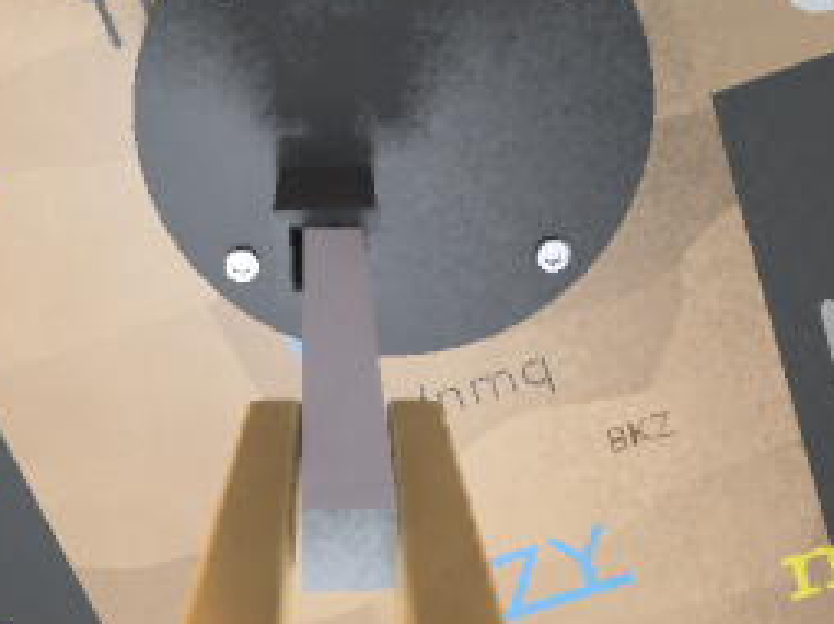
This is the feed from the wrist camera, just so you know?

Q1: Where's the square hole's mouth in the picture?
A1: x=326, y=258

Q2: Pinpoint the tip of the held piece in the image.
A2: x=332, y=254

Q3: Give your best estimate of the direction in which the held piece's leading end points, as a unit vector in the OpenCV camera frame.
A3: [-0.06, -0.31, 0.95]

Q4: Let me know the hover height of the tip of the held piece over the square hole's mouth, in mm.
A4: 0.3 mm

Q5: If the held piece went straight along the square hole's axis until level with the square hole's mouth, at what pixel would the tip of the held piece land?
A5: x=332, y=254

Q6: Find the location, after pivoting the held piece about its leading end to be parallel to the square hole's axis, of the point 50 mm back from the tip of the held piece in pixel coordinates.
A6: x=332, y=404

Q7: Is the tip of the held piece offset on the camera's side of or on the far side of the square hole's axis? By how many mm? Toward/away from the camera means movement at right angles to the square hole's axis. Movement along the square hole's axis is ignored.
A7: camera's side, 0.7 mm

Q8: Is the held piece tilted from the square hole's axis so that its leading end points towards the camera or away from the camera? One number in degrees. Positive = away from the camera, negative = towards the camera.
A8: 0

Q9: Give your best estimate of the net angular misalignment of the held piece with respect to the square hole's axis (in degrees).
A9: 1 degree
